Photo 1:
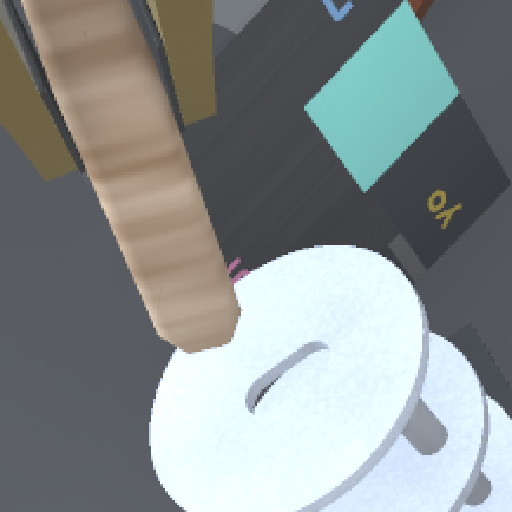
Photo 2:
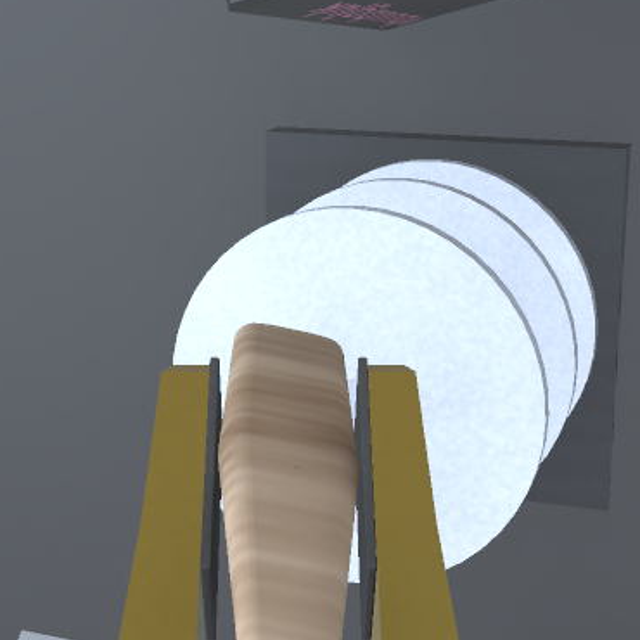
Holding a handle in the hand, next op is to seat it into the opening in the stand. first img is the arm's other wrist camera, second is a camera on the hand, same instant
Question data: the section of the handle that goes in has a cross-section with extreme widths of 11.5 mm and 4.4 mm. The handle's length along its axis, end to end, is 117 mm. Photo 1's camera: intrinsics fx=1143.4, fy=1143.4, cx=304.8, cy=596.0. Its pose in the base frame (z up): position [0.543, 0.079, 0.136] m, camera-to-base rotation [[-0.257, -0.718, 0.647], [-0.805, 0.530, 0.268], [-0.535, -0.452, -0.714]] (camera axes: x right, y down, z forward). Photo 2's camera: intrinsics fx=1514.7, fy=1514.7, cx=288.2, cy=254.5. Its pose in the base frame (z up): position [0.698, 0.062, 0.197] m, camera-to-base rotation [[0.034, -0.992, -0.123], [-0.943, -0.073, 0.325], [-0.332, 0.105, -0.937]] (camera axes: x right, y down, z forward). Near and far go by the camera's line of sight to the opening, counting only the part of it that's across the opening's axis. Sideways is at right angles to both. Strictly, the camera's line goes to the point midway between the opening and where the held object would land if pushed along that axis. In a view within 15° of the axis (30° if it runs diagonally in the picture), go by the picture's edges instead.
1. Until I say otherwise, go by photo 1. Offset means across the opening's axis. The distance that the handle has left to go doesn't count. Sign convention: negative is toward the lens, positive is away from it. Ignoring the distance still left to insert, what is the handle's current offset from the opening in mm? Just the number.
9.8
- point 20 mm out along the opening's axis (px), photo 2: [301, 469]
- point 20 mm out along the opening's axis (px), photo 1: [198, 288]
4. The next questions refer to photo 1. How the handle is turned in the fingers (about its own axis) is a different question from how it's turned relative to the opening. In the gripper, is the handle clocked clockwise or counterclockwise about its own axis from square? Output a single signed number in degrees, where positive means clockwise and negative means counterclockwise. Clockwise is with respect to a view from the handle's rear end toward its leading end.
12
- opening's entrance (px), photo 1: [287, 377]
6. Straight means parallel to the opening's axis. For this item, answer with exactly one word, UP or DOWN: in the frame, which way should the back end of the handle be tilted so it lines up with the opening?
DOWN
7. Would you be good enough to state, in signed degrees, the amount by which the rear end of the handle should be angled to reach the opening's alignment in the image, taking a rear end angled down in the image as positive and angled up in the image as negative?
+19°
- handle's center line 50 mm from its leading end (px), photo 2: [288, 517]
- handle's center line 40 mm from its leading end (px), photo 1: [99, 65]
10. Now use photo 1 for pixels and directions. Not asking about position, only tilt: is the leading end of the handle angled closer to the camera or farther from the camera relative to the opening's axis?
farther
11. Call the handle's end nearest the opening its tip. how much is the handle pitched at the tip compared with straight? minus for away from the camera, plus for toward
-4°
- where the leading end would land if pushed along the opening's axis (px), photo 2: [306, 327]
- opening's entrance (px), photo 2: [362, 408]
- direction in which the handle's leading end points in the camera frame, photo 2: [0.00, -0.20, 0.98]
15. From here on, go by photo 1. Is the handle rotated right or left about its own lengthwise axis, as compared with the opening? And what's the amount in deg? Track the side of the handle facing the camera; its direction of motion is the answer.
left, 12 degrees
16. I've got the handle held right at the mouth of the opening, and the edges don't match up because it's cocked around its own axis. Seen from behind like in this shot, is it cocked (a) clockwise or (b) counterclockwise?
a
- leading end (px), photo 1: [207, 342]
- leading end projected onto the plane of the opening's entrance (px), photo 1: [231, 365]
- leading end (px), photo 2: [288, 340]
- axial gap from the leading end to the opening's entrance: 5.6 mm
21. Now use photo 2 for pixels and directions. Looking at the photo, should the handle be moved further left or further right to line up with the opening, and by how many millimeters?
Further right, 6.4 mm
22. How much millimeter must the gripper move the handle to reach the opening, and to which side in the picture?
6.4 mm to the right
